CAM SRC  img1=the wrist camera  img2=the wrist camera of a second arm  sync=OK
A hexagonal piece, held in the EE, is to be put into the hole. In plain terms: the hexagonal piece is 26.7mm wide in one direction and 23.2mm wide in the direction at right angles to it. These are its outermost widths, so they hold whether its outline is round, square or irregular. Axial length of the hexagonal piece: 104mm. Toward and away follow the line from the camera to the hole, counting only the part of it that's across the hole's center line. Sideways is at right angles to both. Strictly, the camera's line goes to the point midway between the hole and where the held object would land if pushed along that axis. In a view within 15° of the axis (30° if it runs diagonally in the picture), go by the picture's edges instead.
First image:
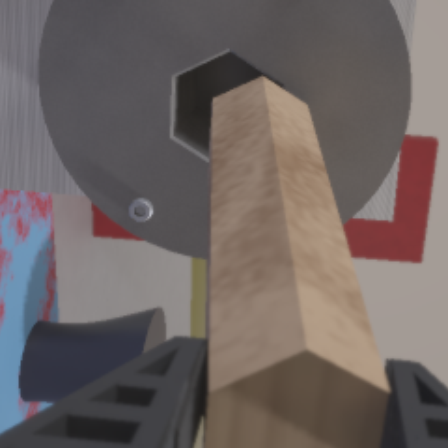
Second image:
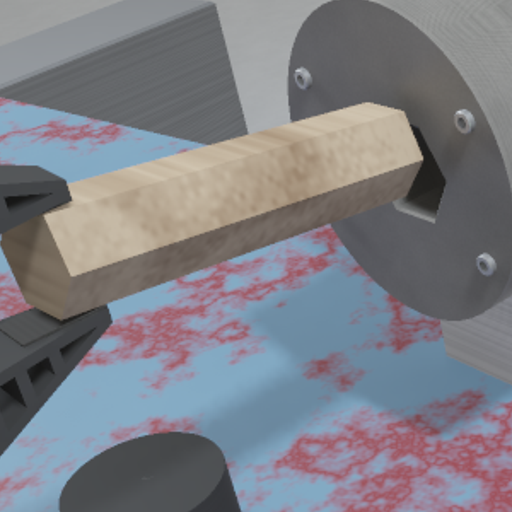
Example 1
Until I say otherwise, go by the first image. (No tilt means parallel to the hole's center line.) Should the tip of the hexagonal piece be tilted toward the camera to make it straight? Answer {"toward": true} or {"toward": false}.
{"toward": false}

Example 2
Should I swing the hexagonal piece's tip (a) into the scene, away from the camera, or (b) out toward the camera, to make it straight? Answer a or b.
a

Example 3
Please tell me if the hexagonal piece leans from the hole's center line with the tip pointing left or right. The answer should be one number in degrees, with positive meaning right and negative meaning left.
-10.9

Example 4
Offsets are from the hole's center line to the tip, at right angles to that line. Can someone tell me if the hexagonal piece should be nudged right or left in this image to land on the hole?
It should be nudged left.

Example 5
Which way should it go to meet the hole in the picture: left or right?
Left
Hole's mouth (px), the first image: (226, 111)
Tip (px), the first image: (258, 127)
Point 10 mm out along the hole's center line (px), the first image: (220, 122)
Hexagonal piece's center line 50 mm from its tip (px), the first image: (270, 227)
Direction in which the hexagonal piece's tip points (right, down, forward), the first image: [-0.14, -0.37, 0.92]
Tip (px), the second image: (386, 149)
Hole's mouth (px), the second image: (406, 169)
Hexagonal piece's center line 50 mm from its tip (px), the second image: (239, 196)
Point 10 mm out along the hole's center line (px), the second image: (379, 183)
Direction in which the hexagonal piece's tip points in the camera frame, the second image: [0.63, -0.34, 0.70]
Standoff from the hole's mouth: 6 mm
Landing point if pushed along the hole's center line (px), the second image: (404, 140)
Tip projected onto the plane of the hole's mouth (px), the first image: (260, 120)

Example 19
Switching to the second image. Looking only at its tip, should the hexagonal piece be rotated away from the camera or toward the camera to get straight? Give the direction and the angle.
Toward the camera, 9.6°

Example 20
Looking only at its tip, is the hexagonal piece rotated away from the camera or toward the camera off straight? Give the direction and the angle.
Away from the camera, 9.6°

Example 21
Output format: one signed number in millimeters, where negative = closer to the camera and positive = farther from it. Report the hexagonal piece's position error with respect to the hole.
-5

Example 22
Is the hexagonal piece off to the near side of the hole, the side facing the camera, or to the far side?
near

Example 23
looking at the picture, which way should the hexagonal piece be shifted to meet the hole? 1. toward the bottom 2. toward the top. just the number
1
